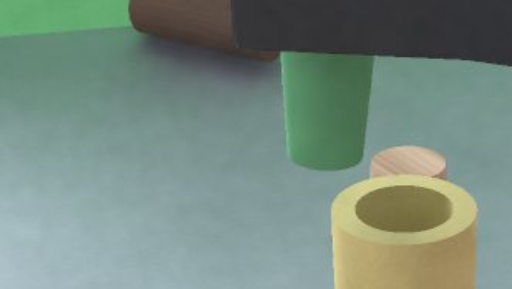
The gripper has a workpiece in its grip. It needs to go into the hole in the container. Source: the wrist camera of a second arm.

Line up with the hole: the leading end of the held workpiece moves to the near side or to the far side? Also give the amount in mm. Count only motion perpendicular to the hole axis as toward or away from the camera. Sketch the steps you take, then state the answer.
Bottom at [325, 154], hole at [404, 208]
Gap along the axis ≈ 7.1 mm
Pushed straight in, it lands at [327, 205]
Its miss has a component of 4.2 px to the far side
Scale that way ≈ 3.77 px/mm
Offset = 4.2 / 3.77 = 1.1 mm
Answer: near side, 1.1 mm
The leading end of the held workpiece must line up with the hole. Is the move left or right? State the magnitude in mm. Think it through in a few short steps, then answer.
Bottom at [325, 154], hole at [404, 208]
Gap along the axis ≈ 7.1 mm
Pushed straight in, it lands at [327, 205]
Its miss has a component of 76.4 px left
Scale that way ≈ 7.89 px/mm
Offset = 76.4 / 7.89 = 9.7 mm
Answer: right, 9.7 mm
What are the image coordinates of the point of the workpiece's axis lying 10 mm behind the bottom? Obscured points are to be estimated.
[327, 78]
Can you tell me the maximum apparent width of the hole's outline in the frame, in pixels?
98 px
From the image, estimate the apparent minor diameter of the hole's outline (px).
47 px
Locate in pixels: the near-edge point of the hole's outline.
[406, 232]
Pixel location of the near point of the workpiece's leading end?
[325, 170]
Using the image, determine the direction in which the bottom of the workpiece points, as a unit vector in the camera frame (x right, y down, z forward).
[-0.09, 0.84, 0.54]
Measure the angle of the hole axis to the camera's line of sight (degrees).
61°
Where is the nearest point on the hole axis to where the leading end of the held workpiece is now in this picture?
[403, 157]
